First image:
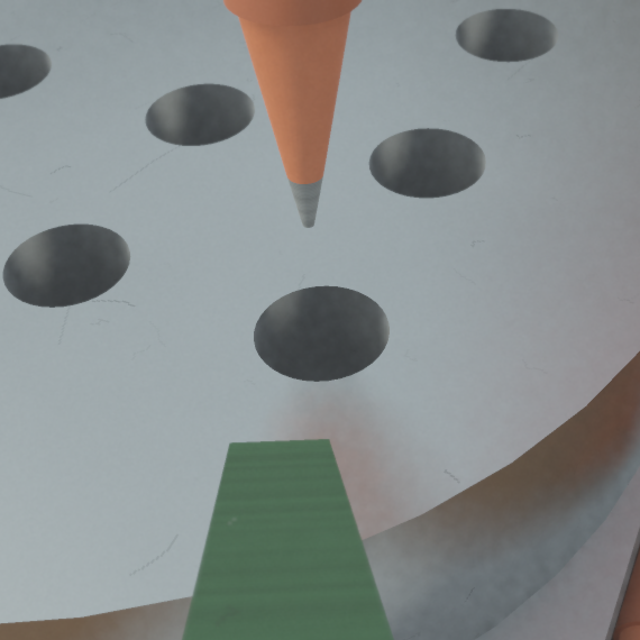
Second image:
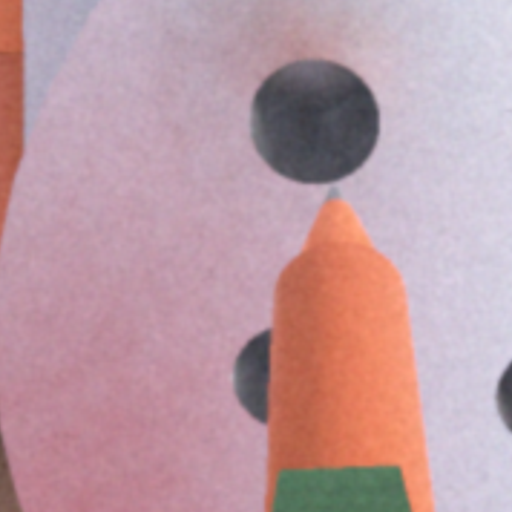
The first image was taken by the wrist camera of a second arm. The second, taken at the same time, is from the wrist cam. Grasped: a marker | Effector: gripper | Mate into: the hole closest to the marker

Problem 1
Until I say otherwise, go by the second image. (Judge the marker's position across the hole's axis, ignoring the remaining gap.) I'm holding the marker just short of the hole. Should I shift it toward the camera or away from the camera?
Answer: I should shift it toward the camera.
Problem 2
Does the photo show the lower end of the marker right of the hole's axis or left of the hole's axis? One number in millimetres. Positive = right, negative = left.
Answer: 2.5
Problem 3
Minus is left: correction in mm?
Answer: -2.5 mm
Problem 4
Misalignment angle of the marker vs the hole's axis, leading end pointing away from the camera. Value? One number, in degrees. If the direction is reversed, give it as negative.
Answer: -4
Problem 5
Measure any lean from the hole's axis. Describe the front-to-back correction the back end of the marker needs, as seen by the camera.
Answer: Leaning toward the camera
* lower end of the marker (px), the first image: (308, 224)
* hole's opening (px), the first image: (321, 331)
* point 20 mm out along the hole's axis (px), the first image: (310, 224)
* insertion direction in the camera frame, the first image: [0.04, 0.65, 0.76]
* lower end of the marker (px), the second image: (334, 191)
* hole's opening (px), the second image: (314, 122)
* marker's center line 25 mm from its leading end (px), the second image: (338, 272)
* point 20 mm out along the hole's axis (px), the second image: (316, 166)
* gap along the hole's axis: 15.1 mm
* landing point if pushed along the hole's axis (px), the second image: (332, 157)
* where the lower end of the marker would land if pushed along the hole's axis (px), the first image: (316, 303)
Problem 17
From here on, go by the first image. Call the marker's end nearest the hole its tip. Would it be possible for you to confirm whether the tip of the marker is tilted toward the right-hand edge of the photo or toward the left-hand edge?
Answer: It is tilted toward the left-hand edge.
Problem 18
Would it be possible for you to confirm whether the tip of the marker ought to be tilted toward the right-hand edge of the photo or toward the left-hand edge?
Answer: It ought to be tilted toward the right-hand edge.
